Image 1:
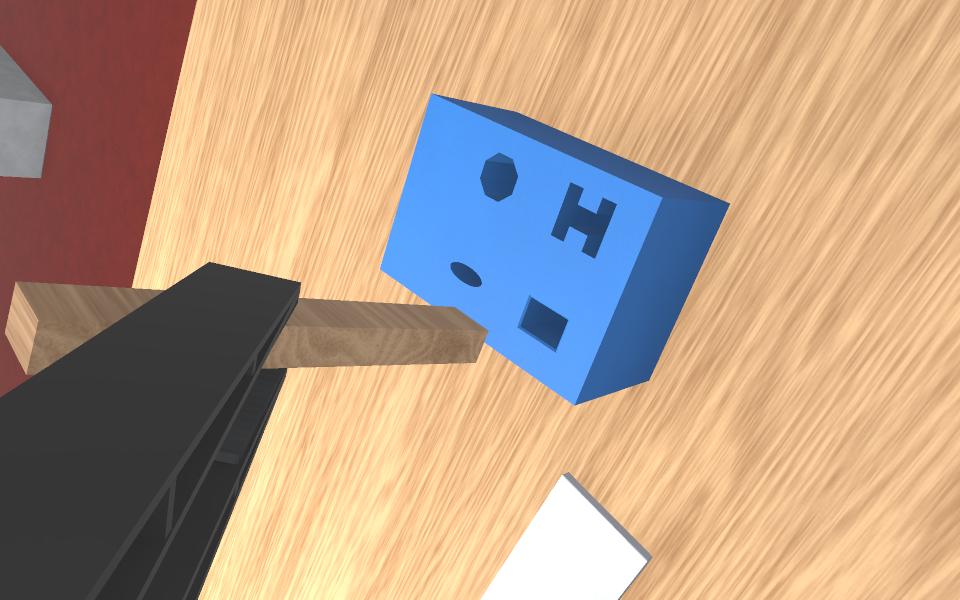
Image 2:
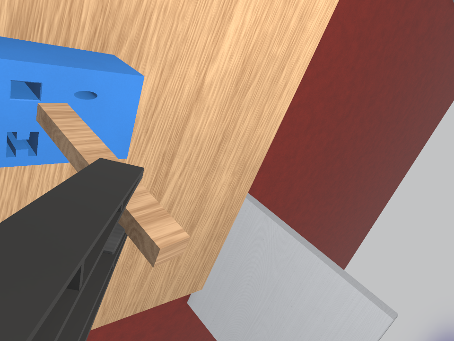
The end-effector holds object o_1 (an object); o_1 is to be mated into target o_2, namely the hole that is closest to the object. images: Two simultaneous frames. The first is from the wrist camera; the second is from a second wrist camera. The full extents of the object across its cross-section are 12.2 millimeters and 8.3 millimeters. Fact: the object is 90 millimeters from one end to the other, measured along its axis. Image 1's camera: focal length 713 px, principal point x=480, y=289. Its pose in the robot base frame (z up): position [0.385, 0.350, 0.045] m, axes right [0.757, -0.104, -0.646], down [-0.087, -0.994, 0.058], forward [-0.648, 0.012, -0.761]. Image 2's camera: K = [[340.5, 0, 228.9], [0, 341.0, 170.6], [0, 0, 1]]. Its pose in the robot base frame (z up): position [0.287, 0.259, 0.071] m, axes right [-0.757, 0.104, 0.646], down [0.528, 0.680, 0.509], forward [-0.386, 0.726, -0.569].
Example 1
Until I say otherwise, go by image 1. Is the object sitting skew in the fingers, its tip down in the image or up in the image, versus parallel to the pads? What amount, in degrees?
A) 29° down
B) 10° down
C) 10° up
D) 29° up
B
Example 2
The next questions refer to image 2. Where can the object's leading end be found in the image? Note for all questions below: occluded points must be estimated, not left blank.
x=51, y=111
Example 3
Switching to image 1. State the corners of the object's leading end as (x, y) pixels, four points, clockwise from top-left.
x=454, y=306, x=488, y=330, x=475, y=362, x=442, y=337
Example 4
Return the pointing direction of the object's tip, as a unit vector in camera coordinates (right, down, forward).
[0.67, 0.06, 0.74]
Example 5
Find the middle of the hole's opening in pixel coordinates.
x=542, y=323
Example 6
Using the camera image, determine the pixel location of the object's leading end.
x=465, y=334
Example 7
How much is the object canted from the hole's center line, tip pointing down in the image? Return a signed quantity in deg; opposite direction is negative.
7
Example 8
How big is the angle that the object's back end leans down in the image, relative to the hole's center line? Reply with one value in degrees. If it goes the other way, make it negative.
-7
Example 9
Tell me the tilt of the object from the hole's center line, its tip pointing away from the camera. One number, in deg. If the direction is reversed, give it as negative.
-1
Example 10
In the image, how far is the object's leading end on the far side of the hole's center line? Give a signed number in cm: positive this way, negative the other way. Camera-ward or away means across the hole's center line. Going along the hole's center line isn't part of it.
0.30
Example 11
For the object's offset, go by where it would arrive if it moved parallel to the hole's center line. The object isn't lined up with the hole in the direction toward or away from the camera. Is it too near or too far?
Too far
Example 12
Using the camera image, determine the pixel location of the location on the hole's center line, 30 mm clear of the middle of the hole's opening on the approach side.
x=465, y=335
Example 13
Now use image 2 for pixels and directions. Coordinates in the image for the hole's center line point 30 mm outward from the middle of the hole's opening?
x=47, y=117
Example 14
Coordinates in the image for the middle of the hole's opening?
x=26, y=91
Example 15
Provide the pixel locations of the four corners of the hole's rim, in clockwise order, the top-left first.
x=11, y=81, x=41, y=83, x=39, y=100, x=10, y=99
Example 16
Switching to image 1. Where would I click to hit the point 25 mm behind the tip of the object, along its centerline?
x=382, y=333
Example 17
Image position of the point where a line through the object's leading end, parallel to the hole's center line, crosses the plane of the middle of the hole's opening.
x=533, y=323
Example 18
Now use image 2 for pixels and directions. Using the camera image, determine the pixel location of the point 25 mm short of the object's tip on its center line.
x=77, y=141
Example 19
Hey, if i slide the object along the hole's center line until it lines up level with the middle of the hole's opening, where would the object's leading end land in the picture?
x=32, y=88
